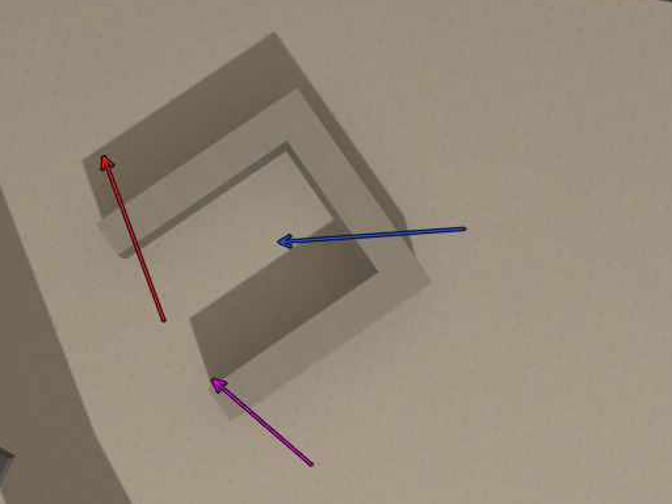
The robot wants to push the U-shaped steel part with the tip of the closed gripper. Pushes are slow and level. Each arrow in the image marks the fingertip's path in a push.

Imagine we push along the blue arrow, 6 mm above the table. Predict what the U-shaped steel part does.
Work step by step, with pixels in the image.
The push goes from (464, 228) to (279, 242).
In the image, it goes mostly left.
The center of mass is at (284, 241).
The push's line passes through the center of mass.
Pushing left, through the center of mass, slides it with almost no turn.
Answer: It slides along with almost no turn.
